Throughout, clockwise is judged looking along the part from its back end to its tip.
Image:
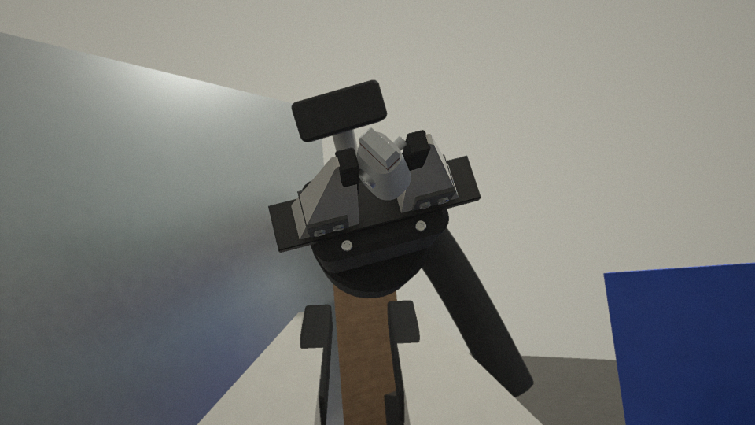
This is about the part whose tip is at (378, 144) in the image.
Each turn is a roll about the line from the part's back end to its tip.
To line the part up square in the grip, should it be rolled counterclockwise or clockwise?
counterclockwise
